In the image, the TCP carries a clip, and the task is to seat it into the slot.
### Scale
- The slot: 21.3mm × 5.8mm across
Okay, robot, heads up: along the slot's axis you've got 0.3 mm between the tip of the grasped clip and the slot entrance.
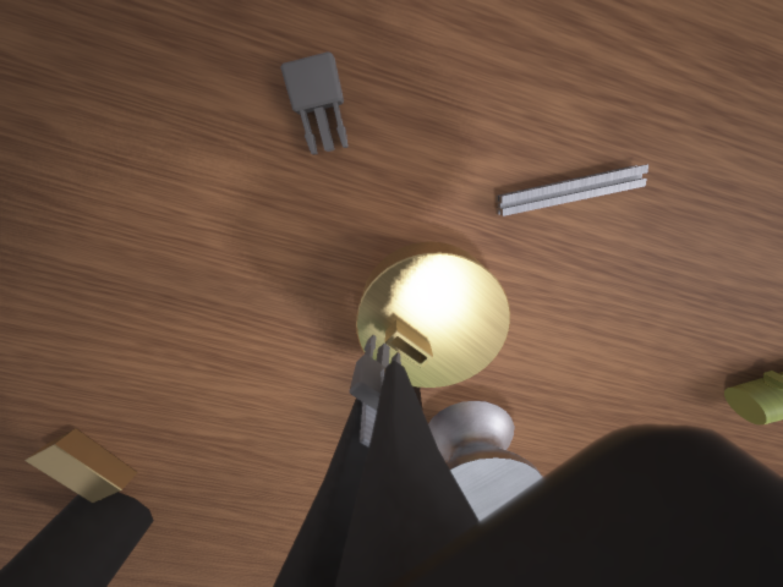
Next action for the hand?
Shift the clip 13 mm to the right and 2 mm further from the camera. Then slide it straight in.

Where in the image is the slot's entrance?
[409, 350]

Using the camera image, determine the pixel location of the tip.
[384, 347]

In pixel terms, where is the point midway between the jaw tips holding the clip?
[379, 382]

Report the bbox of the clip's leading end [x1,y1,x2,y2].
[367, 334, 400, 359]

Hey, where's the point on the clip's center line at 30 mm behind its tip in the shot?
[379, 391]

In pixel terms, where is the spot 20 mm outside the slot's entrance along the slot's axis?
[411, 376]

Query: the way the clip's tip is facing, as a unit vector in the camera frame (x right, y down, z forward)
[0.04, -0.41, 0.91]

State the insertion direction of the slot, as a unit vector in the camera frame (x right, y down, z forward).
[0.01, -0.39, 0.92]

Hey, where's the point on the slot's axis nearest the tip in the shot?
[409, 350]

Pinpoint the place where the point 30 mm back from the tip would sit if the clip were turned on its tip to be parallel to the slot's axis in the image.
[381, 389]

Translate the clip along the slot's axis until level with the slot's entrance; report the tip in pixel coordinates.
[384, 347]

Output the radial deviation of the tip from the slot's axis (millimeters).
13 mm
